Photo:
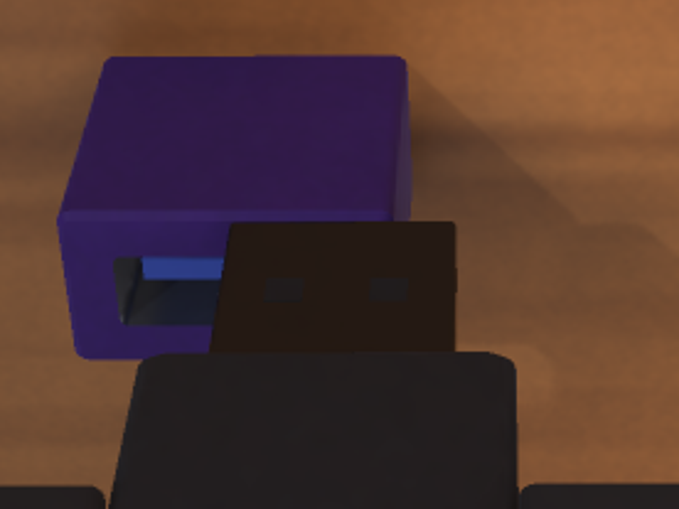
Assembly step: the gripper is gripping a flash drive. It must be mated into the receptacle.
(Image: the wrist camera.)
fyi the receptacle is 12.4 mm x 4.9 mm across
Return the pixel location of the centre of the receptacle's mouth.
(230, 291)
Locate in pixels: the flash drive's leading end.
(344, 252)
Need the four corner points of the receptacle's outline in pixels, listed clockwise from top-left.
(111, 256), (342, 256), (346, 326), (120, 326)
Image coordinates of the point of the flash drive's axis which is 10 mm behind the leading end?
(332, 383)
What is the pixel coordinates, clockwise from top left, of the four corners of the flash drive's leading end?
(229, 219), (456, 218), (457, 285), (234, 286)
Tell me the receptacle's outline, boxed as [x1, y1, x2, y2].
[111, 256, 346, 326]
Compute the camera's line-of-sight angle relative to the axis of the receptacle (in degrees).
42.2
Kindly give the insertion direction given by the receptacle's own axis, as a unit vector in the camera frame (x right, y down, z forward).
[0.01, -0.47, 0.88]
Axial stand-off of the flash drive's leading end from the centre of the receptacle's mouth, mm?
0.3 mm
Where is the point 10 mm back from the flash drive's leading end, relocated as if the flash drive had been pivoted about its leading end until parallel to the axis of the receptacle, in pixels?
(328, 388)
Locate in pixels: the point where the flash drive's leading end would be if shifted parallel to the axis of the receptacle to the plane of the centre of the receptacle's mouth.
(344, 248)
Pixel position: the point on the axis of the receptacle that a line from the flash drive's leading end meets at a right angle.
(229, 295)
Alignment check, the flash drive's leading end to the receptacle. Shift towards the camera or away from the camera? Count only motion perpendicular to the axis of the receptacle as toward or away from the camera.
Away
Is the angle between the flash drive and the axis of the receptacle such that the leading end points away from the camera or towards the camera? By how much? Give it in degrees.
1.9° away
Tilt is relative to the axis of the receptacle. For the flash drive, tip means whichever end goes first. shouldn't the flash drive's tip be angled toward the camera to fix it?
yes
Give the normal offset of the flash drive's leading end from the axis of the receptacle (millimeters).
7.0
